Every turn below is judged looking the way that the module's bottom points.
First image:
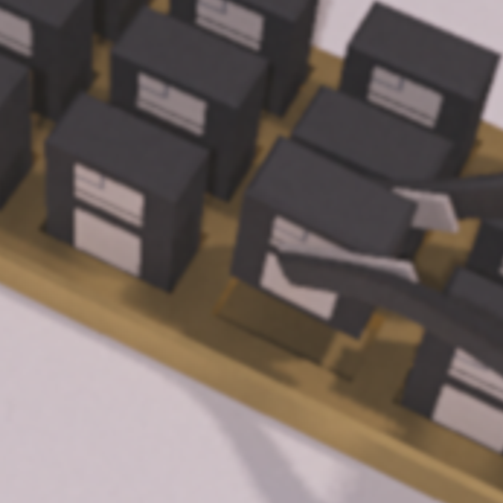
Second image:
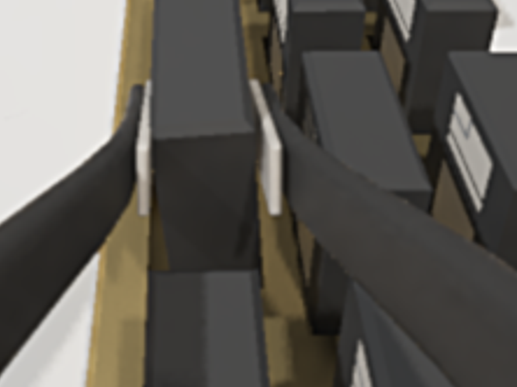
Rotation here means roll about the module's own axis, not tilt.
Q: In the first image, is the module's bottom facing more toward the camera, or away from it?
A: away
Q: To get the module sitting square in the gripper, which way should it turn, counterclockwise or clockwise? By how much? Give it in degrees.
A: 0°
